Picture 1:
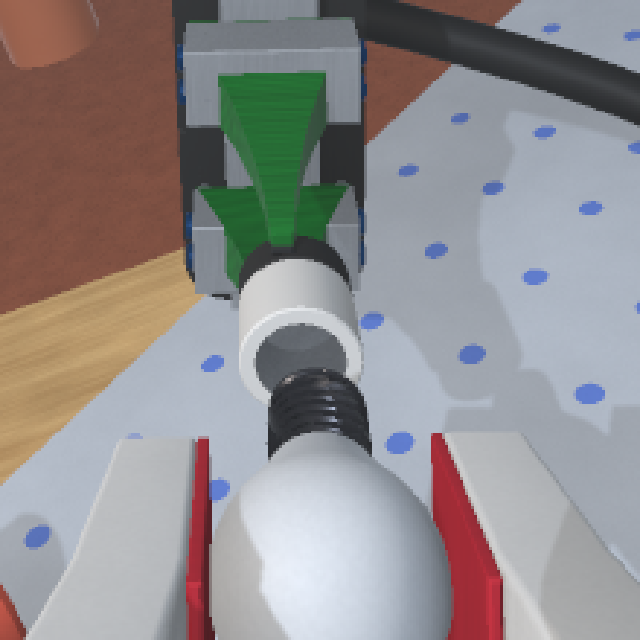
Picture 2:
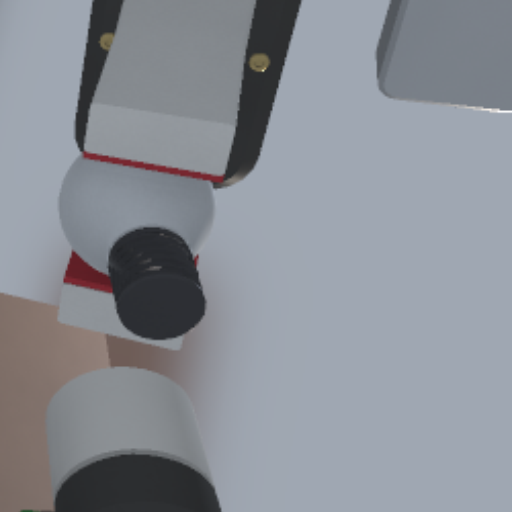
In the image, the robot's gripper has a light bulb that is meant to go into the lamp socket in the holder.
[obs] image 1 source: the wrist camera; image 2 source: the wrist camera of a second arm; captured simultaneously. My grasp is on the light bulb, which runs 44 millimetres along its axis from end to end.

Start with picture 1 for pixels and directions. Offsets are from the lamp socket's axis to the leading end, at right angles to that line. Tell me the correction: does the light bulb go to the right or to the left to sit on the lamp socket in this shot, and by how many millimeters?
To the left, 1.7 millimeters
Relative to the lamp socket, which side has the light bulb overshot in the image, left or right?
Right
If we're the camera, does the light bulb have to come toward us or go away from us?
away from us
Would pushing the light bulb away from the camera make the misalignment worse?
No
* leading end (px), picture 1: [316, 408]
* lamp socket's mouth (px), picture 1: [301, 363]
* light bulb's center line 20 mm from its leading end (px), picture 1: [323, 513]
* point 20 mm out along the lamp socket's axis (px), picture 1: [308, 448]
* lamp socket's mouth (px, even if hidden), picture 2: [118, 417]
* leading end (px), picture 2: [161, 309]
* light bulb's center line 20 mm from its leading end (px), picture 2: [143, 238]
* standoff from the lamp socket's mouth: 23.5 mm
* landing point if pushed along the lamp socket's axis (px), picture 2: [190, 417]
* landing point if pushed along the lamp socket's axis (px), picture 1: [306, 311]
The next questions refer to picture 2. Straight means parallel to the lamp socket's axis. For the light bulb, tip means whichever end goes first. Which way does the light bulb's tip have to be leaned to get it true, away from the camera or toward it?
Away
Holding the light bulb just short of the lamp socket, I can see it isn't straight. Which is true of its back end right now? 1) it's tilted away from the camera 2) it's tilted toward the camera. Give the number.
1
